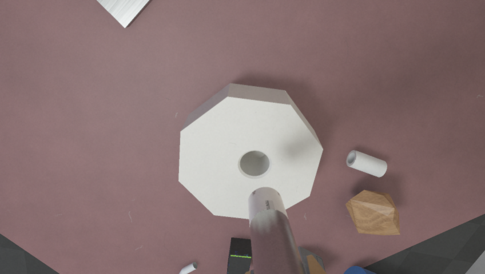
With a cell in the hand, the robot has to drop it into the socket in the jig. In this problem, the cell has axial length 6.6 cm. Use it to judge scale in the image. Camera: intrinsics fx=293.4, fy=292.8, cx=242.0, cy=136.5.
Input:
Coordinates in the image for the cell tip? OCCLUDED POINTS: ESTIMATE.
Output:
(264, 202)
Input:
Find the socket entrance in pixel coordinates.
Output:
(254, 164)
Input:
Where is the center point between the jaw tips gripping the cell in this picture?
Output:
(280, 267)
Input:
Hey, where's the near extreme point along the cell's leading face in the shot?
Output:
(263, 186)
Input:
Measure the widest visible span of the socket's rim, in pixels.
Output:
30 px
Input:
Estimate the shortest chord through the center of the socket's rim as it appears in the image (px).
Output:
25 px
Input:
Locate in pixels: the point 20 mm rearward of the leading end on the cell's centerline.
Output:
(269, 223)
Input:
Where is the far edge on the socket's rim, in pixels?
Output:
(255, 177)
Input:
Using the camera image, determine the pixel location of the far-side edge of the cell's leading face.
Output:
(265, 217)
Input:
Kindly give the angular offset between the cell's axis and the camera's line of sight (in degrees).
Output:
29°
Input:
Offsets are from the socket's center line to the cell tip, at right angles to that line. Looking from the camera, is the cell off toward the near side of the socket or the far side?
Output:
Near side
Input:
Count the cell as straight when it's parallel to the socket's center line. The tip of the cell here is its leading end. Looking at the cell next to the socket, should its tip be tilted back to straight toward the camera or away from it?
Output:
Its tip should be tilted back toward the camera.
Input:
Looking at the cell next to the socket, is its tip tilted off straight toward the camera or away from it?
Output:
Its tip is tilted off away from the camera.
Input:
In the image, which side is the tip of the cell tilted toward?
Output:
Left
